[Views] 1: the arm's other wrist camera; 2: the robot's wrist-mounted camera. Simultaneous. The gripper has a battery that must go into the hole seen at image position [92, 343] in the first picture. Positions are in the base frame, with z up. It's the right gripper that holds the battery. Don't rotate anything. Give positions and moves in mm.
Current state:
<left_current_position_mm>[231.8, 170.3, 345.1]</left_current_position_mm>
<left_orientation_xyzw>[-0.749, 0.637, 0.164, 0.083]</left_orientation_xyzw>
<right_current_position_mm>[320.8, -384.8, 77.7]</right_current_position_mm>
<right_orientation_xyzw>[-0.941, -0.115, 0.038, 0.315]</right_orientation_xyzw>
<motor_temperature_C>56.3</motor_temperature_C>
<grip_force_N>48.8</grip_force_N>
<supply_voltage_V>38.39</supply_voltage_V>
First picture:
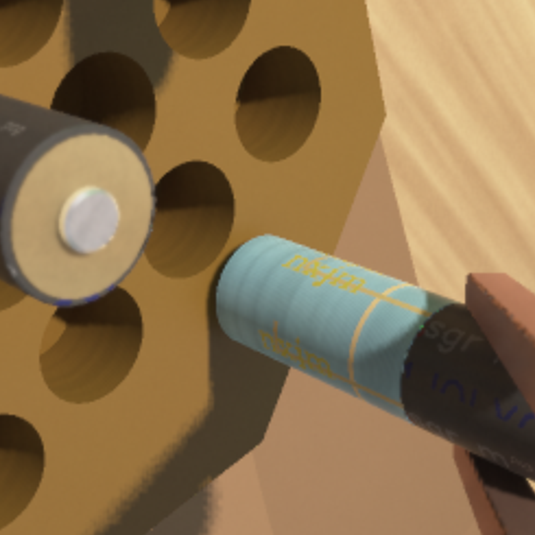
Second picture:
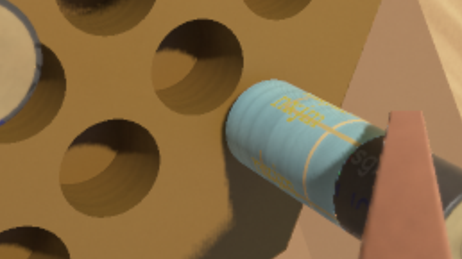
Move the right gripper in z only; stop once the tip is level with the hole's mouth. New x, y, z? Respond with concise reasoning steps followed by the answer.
Now at [320.8, -384.8, 77.7]
Move by [0.0, 0.0, -1.5]
x: 320.8 + 0.0 = 320.8
y: -384.8 + 0.0 = -384.8
z: 77.7 - 1.5 = 76.2
=> [320.8, -384.8, 76.2]
